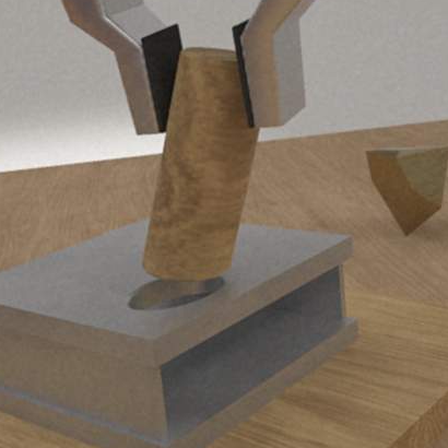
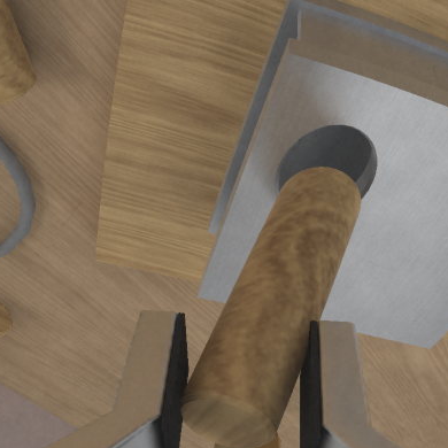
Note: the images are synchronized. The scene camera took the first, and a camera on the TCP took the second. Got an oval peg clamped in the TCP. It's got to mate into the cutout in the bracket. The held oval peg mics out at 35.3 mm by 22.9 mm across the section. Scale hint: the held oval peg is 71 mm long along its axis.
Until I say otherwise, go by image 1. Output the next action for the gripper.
Tilt the oval peg's tail end 16 degrees left and 5 degrees away from the camera, pivoting on its tip. Roll it 4 degrees counterclockwise, as seen from its tail end. Move the oval peg 3.9 mm left and 4.3 mm toward the camera. Then slide it straight in.
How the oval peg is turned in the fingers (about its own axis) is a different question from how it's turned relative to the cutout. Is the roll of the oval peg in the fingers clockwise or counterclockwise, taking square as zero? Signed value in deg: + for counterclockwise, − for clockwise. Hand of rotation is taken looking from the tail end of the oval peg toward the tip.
-17
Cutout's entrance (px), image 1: (176, 289)
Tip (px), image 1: (186, 267)
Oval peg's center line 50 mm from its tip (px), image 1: (215, 120)
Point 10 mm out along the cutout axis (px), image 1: (173, 259)
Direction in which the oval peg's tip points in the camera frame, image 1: [-0.19, 0.95, 0.26]
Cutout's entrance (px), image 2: (324, 177)
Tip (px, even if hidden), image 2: (318, 204)
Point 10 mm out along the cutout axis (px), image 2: (325, 201)
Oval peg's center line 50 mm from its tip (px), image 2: (255, 350)
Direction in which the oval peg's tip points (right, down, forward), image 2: [0.37, -0.82, 0.44]
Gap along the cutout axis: 5.7 mm
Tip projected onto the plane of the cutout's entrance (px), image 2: (318, 190)
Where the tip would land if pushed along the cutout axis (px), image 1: (188, 283)
